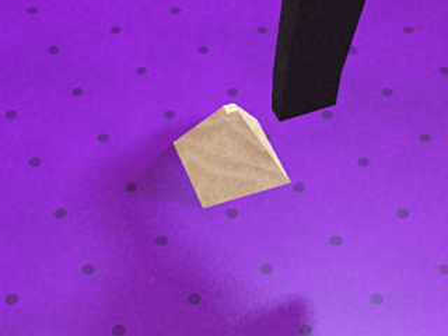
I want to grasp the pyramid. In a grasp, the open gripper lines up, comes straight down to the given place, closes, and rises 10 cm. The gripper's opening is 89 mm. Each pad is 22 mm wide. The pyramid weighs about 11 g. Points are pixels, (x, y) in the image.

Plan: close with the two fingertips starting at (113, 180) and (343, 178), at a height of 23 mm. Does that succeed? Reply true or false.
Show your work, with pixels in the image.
Way in: clear.
Between the pads: nothing. They close 9 mm to the side of it.
Answer: false
